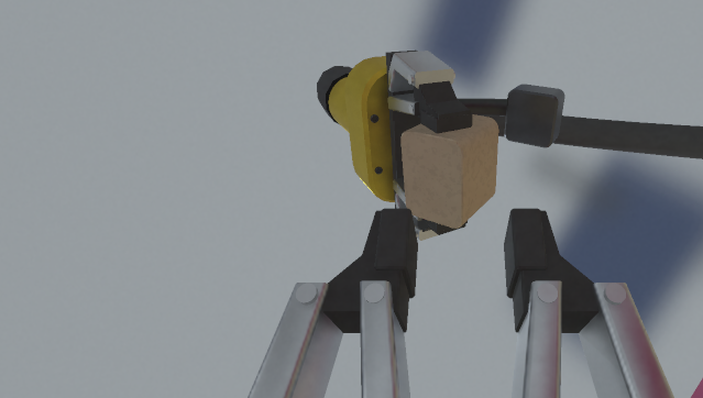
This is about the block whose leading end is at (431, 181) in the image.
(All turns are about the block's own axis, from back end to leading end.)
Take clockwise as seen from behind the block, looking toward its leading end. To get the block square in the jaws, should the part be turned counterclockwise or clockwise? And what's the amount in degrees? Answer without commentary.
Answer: counterclockwise, 2°
